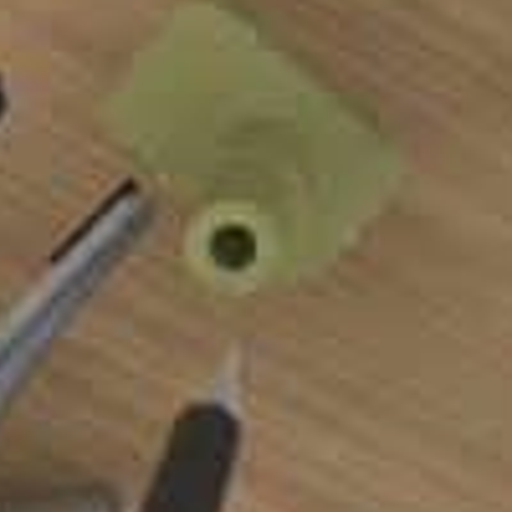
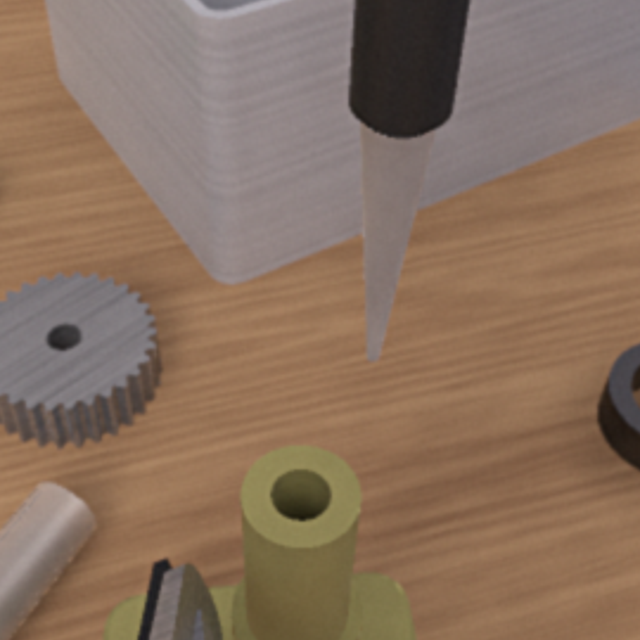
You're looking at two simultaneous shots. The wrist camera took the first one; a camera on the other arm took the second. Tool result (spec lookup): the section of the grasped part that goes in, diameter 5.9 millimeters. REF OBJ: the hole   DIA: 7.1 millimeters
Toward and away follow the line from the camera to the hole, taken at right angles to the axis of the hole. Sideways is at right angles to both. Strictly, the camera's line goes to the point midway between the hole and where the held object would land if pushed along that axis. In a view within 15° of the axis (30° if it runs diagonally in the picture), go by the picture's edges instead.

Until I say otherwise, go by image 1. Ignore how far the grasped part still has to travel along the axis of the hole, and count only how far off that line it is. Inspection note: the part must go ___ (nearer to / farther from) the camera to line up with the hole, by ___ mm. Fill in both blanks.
Nearer to, 4.7 mm
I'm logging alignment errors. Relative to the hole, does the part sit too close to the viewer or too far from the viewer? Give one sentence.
It sits too far from the viewer.
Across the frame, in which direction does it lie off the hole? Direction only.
right
